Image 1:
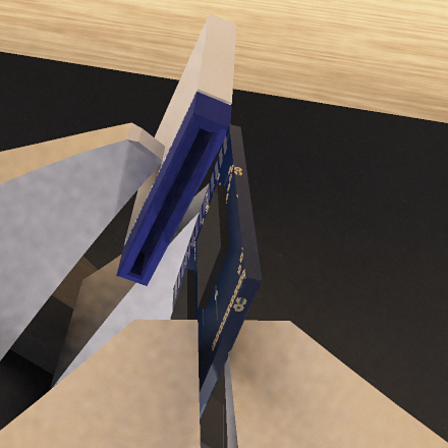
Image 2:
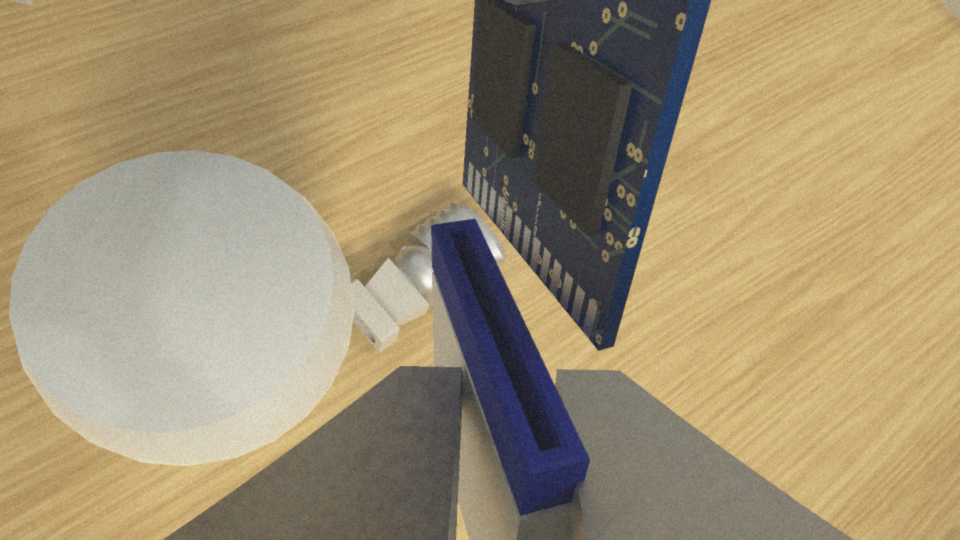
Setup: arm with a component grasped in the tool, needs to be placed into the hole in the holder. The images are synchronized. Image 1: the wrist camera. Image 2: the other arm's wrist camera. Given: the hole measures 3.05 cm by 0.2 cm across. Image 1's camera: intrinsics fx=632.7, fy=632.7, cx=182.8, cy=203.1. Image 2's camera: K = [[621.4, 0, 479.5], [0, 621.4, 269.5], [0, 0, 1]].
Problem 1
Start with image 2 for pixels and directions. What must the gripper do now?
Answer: Swing the component's tail end 5° towards the camera, pivoting on its leading end. Twist it 7° clockwise, as seen from its tail end. Shift the component 2.4 mm left and 5.9 mm towards the camera. Then slide it straight in.
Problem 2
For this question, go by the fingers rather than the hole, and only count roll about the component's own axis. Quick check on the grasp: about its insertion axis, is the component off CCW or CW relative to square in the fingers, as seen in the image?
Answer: CW
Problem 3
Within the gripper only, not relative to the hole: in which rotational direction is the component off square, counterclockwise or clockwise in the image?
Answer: Clockwise
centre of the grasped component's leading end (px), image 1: (204, 214)
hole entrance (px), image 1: (167, 210)
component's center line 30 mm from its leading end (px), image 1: (208, 377)
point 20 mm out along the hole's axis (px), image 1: (150, 304)
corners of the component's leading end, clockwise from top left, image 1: (229, 123), (240, 126), (183, 289), (173, 287)
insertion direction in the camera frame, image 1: [0.09, -0.59, 0.80]
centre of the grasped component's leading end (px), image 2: (525, 253)
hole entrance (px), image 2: (496, 318)
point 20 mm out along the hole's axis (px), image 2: (509, 141)
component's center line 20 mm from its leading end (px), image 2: (553, 60)
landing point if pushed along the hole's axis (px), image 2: (522, 281)
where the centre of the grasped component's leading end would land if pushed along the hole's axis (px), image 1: (205, 198)
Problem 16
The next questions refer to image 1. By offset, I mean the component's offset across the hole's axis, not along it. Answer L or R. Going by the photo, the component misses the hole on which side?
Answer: R
